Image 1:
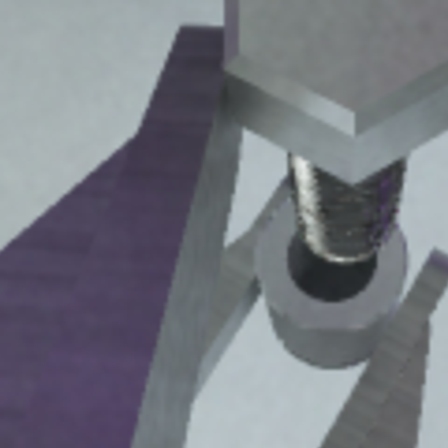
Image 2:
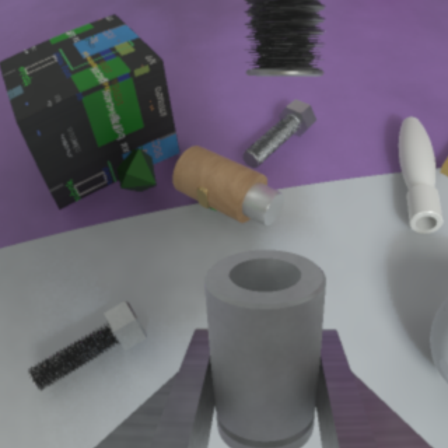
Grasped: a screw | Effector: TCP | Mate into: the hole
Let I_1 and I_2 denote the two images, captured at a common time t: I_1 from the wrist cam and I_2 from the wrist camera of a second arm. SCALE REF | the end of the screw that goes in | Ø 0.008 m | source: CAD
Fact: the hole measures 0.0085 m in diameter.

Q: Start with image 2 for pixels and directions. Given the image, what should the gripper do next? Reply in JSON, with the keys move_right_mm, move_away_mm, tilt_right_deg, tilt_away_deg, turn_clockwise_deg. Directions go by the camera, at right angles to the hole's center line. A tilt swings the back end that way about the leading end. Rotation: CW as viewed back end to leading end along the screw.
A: {"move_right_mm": -2.0, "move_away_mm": 1.1, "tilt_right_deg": 1, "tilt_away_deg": -2, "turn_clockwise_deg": 0}
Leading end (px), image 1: [345, 213]
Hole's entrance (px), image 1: [331, 258]
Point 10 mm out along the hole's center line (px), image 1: [331, 231]
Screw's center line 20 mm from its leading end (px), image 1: [348, 117]
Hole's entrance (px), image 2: [265, 273]
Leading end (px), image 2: [285, 75]
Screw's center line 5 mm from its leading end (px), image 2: [285, 26]
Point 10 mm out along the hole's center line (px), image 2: [265, 192]
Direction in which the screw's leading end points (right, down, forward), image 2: [0.01, 0.87, 0.50]
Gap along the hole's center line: 22.8 mm
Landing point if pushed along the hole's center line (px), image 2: [281, 278]
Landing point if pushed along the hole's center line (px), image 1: [344, 277]

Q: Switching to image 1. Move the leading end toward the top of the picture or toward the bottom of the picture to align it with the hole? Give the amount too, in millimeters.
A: 1.9 mm up
